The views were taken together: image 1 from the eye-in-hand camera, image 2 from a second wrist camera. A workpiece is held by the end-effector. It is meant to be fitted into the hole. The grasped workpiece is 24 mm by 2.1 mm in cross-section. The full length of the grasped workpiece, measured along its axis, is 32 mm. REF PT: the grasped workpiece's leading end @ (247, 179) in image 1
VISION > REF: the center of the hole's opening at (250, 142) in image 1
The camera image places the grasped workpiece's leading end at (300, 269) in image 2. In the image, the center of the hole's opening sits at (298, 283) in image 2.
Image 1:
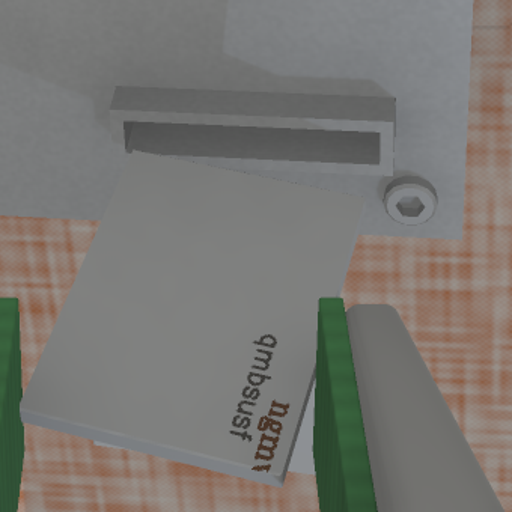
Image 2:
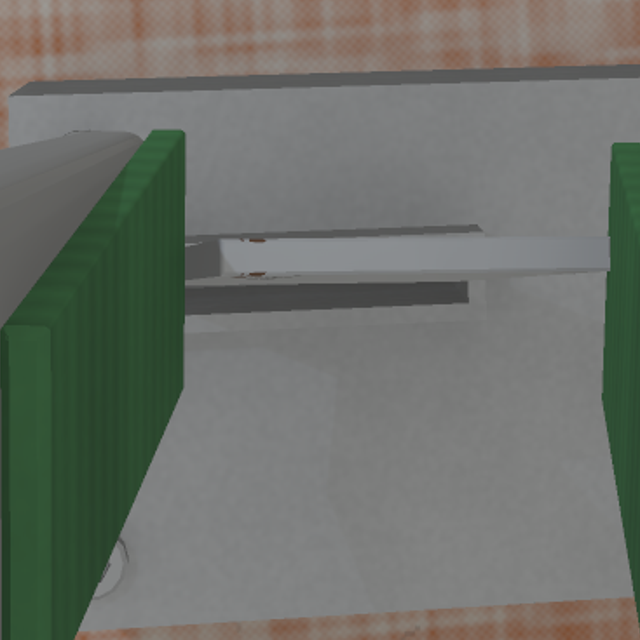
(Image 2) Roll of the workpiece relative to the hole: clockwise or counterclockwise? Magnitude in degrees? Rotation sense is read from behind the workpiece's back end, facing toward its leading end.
clockwise, 2°

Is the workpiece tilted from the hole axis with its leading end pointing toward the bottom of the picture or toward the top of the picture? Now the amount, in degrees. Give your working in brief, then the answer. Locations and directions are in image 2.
Leading end at (300, 269)
30 mm back along its center line: (413, 256)
If it were straight, that would be at (325, 346)
The difference has a component of 85.7 px toward the top of the picture
At about 16.8 px/mm, that's 85.7 / 16.8 = 5.1 mm
Its back end leans asin(5.1 / 30) = 10° that way, so its leading end points toward the bottom of the picture
=> down, 10°

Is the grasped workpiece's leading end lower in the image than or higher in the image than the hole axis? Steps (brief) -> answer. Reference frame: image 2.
Leading end at (300, 269), hole at (298, 283)
Gap along the axis ≈ 3.8 mm
Pushed straight in, it lands at (297, 262)
Its miss has a component of 21.7 px toward the top of the picture
Scale that way ≈ 13.15 px/mm
Offset = 21.7 / 13.15 = 1.7 mm
=> higher
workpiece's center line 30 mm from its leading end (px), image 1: (154, 429)
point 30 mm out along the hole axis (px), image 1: (216, 353)
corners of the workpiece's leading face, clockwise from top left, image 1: (133, 148), (366, 196), (365, 210), (134, 162)
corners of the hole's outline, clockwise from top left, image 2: (124, 263), (467, 250), (468, 303), (125, 318)
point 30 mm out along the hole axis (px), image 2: (322, 361)
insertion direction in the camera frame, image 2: [-0.12, 0.00, 0.99]
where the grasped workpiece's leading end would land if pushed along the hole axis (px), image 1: (251, 155)

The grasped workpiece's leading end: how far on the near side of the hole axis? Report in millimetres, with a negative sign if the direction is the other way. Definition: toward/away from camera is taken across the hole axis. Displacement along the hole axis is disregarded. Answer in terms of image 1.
-1.6

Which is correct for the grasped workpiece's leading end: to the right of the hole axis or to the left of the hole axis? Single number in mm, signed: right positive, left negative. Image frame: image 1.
0.3
